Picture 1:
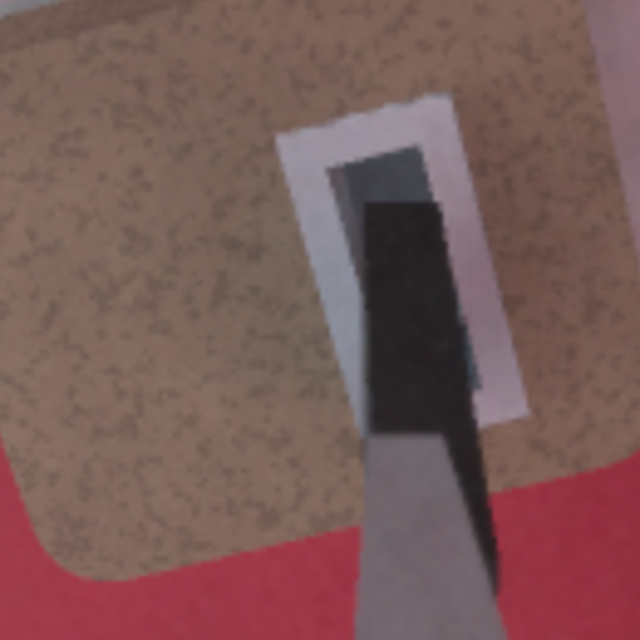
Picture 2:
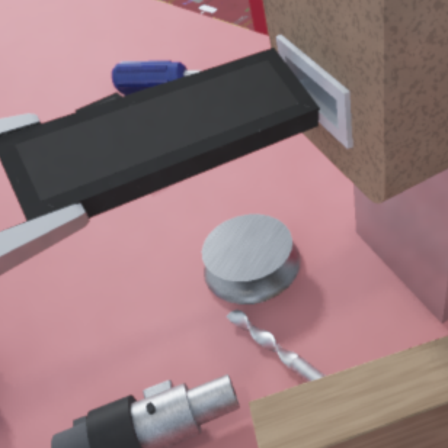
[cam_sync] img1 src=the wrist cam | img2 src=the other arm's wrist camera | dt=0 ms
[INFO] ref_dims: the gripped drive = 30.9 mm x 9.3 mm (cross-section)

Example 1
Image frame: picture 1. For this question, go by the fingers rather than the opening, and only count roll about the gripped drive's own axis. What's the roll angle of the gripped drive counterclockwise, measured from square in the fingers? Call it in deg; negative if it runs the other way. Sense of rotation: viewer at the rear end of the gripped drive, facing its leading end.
0
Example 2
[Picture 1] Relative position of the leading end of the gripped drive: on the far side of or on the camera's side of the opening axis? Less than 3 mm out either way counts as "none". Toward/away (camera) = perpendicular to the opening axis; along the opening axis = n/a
far side
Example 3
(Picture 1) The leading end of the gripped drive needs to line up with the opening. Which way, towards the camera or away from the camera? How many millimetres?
towards, 3.7 mm
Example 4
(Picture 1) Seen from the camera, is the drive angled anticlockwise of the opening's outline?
No
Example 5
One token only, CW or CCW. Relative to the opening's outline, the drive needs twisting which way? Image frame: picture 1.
CCW
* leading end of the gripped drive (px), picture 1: (400, 319)
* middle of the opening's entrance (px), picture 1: (406, 281)
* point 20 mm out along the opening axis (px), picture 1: (411, 337)
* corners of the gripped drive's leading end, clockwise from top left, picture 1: (363, 200), (439, 200), (434, 432), (362, 432)
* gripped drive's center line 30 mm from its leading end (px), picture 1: (408, 419)
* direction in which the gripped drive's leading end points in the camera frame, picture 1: [0.00, -0.38, 0.93]
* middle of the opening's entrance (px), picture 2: (311, 91)
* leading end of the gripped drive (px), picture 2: (296, 86)
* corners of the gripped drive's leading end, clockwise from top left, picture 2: (273, 46), (319, 107), (318, 126), (274, 66)
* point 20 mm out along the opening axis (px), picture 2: (259, 111)
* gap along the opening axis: 3.8 mm
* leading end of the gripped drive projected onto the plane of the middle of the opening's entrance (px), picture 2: (305, 82)
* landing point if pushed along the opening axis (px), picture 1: (399, 309)
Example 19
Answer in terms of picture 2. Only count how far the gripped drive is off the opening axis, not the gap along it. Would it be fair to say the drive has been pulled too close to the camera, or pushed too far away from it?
pushed
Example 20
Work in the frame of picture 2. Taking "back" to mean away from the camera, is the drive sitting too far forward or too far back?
too far back
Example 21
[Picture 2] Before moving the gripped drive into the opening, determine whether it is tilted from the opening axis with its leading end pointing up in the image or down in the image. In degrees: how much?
down, 1 degree
